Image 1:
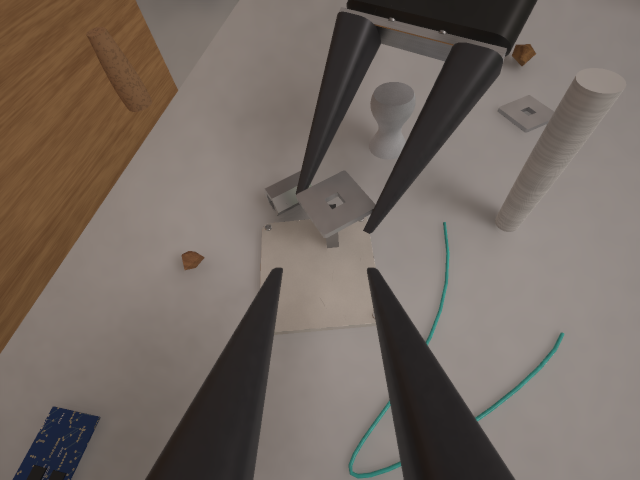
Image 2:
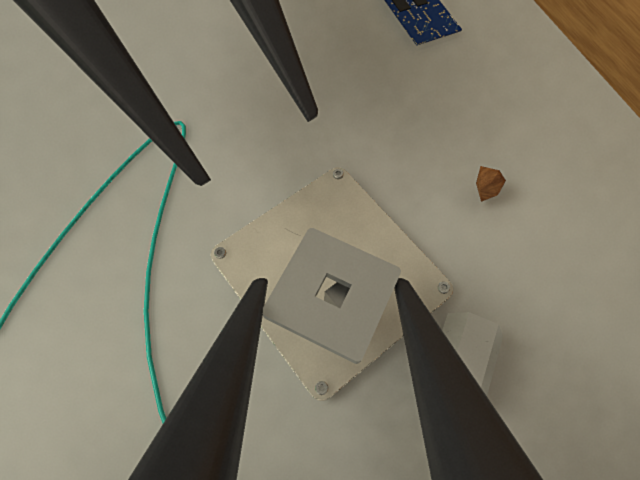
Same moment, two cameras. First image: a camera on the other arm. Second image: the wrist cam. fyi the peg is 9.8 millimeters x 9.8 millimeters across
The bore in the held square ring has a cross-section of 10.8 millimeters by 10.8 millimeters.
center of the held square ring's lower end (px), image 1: [335, 204]
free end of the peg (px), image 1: [329, 209]
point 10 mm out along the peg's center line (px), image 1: [328, 201]
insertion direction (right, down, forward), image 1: [0.08, 0.54, 0.83]
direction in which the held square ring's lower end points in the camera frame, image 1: [0.12, 0.53, 0.84]
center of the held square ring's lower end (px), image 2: [332, 294]
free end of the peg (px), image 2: [341, 293]
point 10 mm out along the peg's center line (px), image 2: [342, 285]
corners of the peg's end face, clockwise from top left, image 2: [324, 291], [343, 277], [358, 295], [339, 309]
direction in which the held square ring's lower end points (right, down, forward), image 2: [-0.05, 0.43, 0.90]
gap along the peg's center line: 5.8 mm
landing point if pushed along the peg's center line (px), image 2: [332, 298]
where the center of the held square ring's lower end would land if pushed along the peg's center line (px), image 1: [335, 209]
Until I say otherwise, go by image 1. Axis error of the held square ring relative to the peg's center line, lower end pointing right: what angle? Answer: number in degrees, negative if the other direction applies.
2.2
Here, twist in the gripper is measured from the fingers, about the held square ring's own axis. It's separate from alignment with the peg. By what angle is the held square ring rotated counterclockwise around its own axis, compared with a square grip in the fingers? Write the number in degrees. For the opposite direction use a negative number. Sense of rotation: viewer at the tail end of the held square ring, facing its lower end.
-26.0
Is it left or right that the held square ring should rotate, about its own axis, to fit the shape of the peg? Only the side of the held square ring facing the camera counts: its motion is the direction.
left
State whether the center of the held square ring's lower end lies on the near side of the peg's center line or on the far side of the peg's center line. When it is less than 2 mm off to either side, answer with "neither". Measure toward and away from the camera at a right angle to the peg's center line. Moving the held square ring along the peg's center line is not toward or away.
neither
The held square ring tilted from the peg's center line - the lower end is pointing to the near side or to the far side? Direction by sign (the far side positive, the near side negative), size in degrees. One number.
0.5
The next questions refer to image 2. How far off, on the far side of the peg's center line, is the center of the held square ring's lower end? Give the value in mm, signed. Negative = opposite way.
-2.9
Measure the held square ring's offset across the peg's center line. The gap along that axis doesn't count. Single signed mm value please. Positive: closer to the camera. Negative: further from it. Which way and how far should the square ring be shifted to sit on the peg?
-2.9
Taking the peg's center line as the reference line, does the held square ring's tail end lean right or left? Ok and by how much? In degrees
right, 1.2°
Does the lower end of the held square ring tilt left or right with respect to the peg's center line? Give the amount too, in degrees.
left, 1.2°
